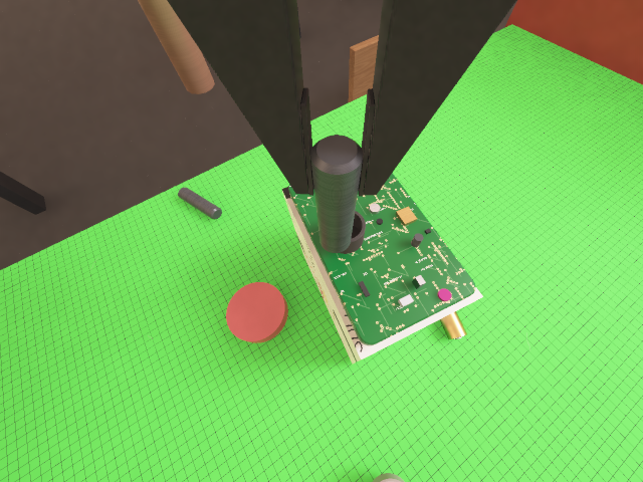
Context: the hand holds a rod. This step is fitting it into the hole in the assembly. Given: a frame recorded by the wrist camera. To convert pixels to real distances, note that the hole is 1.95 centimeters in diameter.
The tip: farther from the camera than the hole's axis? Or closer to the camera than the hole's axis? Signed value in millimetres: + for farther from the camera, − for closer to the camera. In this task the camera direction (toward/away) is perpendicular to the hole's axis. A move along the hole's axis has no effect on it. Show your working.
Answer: Tip at (335, 240), hole at (345, 224)
Gap along the axis ≈ 2.5 mm
Pushed straight in, it lands at (335, 242)
Its miss has a component of 17.6 px closer to the camera
Scale that way ≈ 1.53 px/mm
Offset = 17.6 / 1.53 = 11.5 mm
=> -11.5
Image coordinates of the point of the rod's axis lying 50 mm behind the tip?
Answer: (336, 181)
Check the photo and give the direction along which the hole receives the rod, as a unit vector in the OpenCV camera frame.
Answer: [0.03, 0.45, 0.89]
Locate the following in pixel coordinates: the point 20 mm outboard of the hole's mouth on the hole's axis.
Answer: (346, 204)
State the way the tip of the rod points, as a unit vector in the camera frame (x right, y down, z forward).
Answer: [0.00, 0.43, 0.90]
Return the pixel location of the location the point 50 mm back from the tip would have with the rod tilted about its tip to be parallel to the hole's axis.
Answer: (332, 178)
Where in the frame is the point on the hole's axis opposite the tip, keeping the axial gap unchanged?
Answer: (345, 222)
